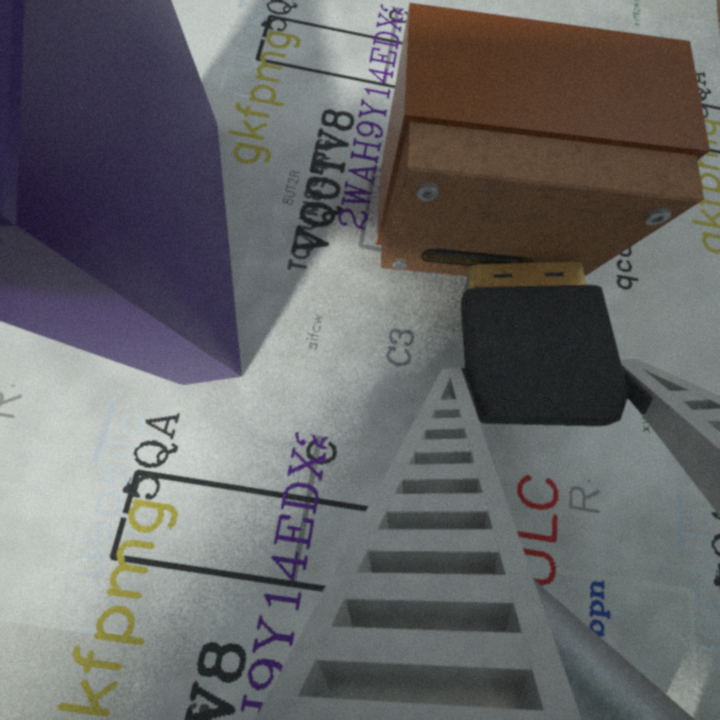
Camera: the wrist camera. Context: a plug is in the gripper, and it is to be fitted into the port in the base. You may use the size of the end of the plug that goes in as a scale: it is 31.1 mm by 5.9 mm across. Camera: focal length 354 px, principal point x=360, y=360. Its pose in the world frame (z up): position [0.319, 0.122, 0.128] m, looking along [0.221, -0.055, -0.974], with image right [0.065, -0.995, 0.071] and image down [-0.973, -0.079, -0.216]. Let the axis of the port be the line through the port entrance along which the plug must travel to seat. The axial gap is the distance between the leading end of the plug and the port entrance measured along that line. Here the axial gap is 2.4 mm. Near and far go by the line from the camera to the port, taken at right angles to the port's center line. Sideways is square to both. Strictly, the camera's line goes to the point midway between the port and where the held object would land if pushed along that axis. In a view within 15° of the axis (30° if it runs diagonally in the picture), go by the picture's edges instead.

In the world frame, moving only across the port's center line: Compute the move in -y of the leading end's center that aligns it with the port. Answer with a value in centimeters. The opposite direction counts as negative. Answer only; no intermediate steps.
-1.33

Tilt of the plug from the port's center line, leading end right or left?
Left

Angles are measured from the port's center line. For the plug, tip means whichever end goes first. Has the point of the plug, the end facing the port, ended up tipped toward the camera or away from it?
Away from it

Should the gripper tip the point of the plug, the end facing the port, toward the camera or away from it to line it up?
Toward the camera

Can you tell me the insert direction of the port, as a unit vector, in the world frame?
[1.00, 0.00, 0.00]

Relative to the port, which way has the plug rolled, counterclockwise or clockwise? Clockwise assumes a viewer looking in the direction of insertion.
Counterclockwise

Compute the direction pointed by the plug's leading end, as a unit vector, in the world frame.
[0.98, 0.00, -0.18]

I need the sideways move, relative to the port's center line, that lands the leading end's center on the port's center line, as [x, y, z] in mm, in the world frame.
[0.0, 13.3, -1.4]

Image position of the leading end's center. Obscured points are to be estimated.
x=523, y=269

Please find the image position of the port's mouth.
x=476, y=259

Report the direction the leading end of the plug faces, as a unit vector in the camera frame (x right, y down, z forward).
[0.05, -0.92, 0.39]

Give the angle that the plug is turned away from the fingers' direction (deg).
33°

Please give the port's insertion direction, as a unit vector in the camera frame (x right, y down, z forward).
[0.07, -0.97, 0.22]

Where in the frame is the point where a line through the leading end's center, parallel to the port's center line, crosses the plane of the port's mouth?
x=522, y=261
